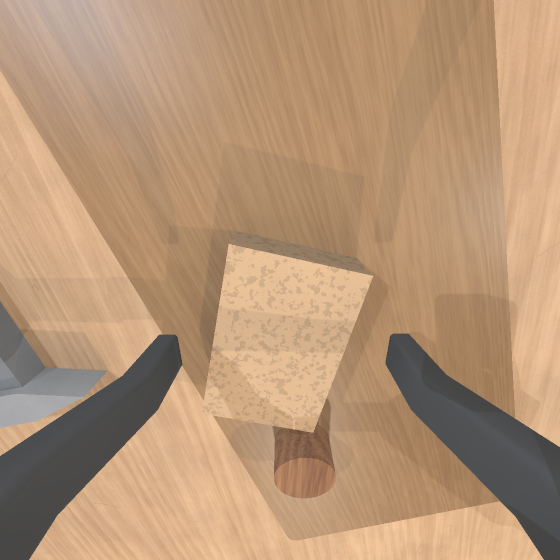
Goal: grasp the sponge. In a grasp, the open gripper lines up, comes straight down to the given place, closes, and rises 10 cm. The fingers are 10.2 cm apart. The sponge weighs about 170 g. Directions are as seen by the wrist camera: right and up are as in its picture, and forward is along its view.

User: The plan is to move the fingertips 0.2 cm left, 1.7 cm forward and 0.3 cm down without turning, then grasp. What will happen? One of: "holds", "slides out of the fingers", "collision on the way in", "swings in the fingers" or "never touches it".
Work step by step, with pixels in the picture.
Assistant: Open fingertips: (187, 347) and (370, 346)
Their height above the table: 2.4 cm
Way in: clear.
The fingers overlap it by 0.6 cm from their tips.
Width at the pads: 7.4 cm
Once gripped, the pads press on it about 15° from head-on.
Weight: about 170 g
Center of mass: (277, 337), 0.1 cm horizontally from the middle of where it's gripped
The pads can hold that.
Answer: holds
